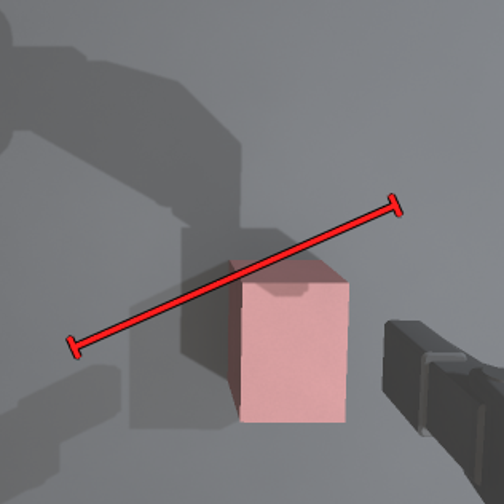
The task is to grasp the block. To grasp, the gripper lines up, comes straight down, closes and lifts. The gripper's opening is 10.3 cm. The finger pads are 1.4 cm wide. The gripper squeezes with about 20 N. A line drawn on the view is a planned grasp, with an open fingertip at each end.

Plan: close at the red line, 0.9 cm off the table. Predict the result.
It slips out as the fingers close.
